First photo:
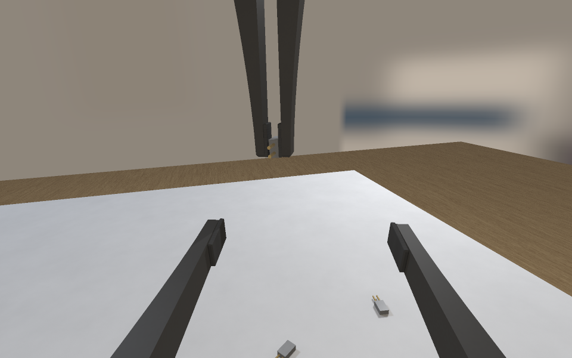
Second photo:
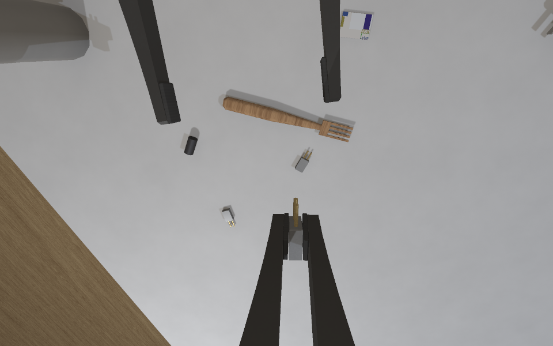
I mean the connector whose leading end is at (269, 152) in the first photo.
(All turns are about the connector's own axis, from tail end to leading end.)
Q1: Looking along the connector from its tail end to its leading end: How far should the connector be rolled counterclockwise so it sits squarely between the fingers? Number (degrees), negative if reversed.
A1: 3

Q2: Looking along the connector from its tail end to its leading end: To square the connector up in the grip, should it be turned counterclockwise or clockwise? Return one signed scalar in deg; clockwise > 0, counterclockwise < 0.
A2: -3

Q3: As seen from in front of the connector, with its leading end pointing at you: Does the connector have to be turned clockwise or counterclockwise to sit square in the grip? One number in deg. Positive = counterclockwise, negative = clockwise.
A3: -3

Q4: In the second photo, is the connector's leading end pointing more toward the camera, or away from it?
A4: toward

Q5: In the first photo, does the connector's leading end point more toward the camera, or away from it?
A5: toward
